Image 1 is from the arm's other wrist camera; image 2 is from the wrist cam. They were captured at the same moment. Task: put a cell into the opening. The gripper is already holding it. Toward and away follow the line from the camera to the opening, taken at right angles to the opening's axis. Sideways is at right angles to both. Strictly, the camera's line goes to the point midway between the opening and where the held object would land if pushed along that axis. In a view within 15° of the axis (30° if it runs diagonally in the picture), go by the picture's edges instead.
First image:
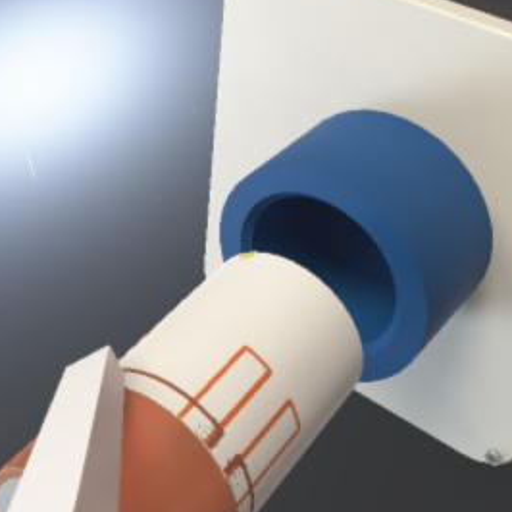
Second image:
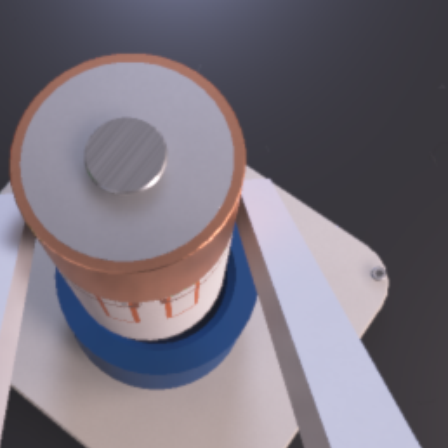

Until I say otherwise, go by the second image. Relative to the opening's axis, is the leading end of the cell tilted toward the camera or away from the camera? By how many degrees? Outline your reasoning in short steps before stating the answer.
If it were straight, the cell would be seen about 16° from end-on
It's seen about 14° from end-on
Its rear end leans 16 - 14 = 2° toward the camera, so its leading end points away from the camera
Answer: Away, 2°
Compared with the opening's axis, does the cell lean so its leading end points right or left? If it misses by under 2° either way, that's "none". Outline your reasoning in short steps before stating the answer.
Leading end at (147, 264)
50 mm back along its center line: (131, 184)
If it were straight, that would be at (145, 173)
The difference has a component of 14.1 px left
At about 6.54 px/mm, that's 14.1 / 6.54 = 2.2 mm
Its rear end leans asin(2.2 / 50) = 3° that way, so its leading end points right
Answer: Right
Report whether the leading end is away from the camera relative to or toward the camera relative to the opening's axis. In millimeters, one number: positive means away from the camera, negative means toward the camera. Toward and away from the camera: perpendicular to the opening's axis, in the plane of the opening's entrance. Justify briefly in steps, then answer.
The second image: leading end at (147, 264), opening at (156, 271)
The first image: leading end at (284, 327), opening at (315, 276)
Let g be the gap along the axis, d the offset away from the second image's camera, and s the offset to the right in the second image
s ≈ -2.1 mm
In the second image it looks 1.6 mm out along the axis: 0.27 g + 0.96 d + 0.02 s = 1.6
In the first image it looks 10.7 mm out along the axis: 0.74 g + 0.61 d - 0.29 s = 10.7
Solving: g = 15.9 mm, d = -2.8 mm
Answer: -2.8
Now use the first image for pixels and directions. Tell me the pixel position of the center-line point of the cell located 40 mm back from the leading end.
(155, 468)
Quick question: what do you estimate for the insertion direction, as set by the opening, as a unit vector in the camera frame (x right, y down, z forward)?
[0.64, -0.40, 0.66]
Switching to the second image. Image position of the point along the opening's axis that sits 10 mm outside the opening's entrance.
(157, 259)
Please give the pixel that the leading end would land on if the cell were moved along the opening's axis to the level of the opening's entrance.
(147, 282)
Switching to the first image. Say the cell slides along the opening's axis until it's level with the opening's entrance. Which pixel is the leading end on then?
(330, 285)
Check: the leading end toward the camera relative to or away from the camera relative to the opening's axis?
Toward
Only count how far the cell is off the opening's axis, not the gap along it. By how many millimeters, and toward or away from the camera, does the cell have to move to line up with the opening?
1.5 mm away from the camera.
